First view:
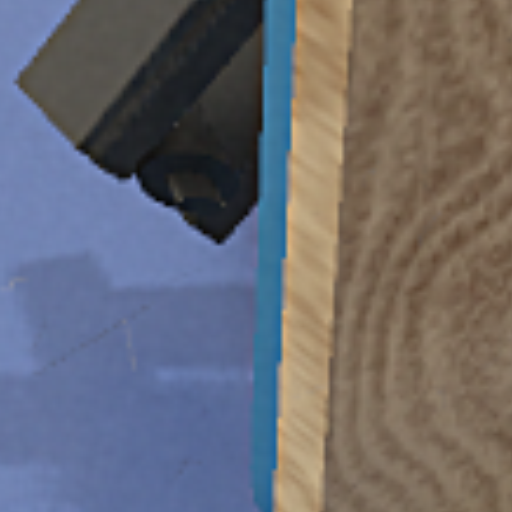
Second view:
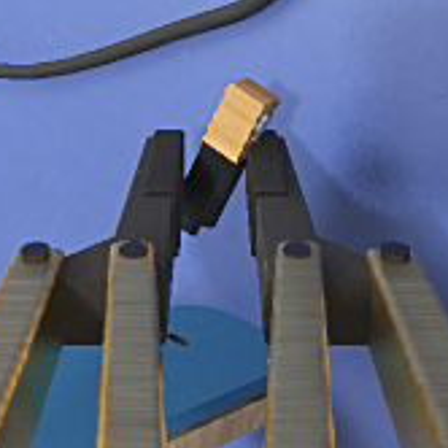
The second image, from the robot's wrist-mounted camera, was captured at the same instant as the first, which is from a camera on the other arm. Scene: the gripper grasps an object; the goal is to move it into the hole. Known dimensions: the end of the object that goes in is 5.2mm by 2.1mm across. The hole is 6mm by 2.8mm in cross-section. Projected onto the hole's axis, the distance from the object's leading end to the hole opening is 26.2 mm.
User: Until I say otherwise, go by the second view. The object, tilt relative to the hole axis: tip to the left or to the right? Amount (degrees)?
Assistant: Left, 16°
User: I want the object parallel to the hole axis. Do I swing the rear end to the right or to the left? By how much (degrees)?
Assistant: Left, 16°
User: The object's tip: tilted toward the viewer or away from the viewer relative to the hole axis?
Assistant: Away
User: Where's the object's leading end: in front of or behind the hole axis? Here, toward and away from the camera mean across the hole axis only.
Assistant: In front
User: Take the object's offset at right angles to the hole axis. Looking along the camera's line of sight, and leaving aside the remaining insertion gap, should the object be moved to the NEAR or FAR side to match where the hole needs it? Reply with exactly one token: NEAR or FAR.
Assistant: FAR
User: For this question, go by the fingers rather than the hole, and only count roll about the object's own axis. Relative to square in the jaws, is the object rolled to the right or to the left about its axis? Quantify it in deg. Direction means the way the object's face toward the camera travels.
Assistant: Unclear from this view: probably between 49° left and 21° left. I'd look again from closer, or from another side.
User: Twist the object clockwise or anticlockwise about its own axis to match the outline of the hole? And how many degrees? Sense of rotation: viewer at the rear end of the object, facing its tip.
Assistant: Unclear from this view: probably between 23° clockwise and 5° anticlockwise. A closer look or another angle would help.
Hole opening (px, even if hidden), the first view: [366, 350]
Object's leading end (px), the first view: [201, 206]
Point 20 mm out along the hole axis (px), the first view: [239, 252]
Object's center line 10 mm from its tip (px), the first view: [175, 154]
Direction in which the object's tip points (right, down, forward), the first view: [0.31, 0.71, -0.64]
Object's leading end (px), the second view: [186, 229]
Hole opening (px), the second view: [177, 339]
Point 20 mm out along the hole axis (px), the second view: [189, 255]
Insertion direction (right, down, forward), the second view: [-0.14, 0.98, 0.12]
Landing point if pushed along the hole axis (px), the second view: [170, 341]
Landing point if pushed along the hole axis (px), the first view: [366, 332]
